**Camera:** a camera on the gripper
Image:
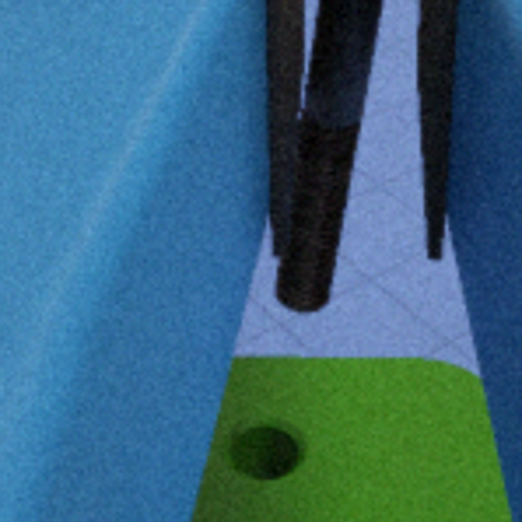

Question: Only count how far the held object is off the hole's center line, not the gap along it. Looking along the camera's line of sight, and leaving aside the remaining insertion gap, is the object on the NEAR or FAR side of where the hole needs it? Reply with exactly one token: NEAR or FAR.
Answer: FAR
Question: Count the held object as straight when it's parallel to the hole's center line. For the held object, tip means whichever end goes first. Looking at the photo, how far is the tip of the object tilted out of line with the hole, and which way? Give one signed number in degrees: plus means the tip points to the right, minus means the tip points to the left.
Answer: -4°
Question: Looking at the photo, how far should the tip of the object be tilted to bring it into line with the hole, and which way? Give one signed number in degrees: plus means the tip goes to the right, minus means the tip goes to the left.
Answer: 4°
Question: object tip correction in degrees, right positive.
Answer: 4
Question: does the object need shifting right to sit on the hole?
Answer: no
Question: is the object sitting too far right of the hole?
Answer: yes
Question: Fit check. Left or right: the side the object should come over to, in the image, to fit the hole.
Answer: Left
